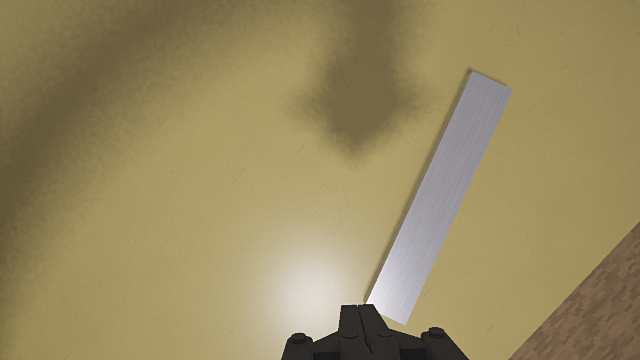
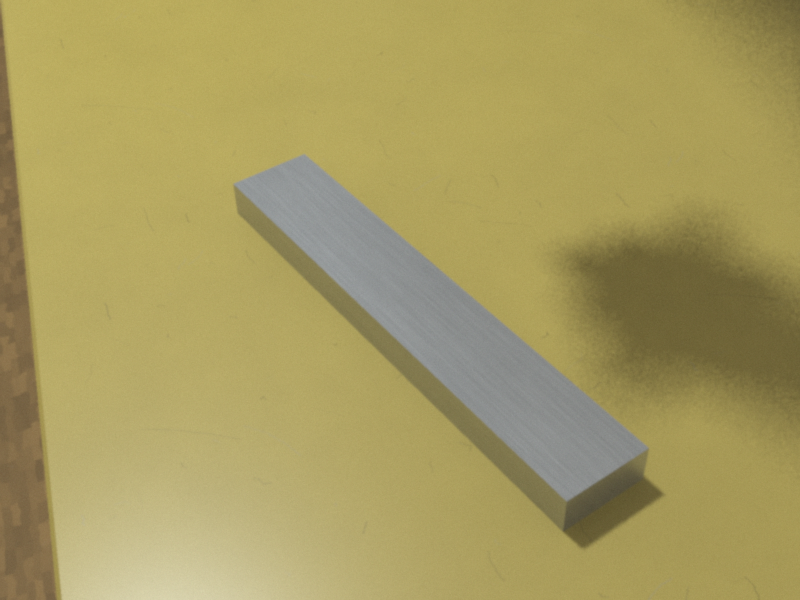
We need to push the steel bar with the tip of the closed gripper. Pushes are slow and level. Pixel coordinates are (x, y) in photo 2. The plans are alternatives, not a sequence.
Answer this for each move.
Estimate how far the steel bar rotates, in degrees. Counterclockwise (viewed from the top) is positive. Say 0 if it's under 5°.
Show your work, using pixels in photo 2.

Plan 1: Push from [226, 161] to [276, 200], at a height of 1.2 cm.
Center of mass: [413, 313]
The line of the push goes through the center of mass.
That leaves almost no lever to turn it.
Answer: 0

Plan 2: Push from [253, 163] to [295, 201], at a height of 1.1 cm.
Center of mass: [413, 313]
The line of the push goes through the center of mass.
That leaves almost no lever to turn it.
Answer: 0
